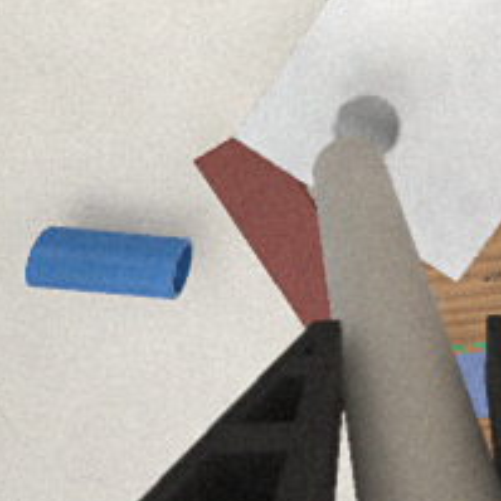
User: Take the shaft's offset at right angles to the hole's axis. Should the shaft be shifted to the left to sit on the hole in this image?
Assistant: No

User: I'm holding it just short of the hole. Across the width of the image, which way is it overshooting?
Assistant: To the left.

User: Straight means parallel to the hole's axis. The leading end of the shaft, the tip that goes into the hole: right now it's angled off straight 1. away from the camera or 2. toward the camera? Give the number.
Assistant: 2

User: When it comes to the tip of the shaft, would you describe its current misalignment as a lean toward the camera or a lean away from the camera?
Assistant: Toward

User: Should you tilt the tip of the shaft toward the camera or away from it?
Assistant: away

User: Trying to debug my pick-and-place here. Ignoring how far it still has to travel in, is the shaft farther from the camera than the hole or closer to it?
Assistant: Farther

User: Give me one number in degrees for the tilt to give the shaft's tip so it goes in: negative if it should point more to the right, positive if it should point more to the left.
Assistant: -15.3°

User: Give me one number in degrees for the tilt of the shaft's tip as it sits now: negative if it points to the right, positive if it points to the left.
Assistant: +15.3°

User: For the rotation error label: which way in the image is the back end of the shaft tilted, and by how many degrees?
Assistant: Right, 15.3°
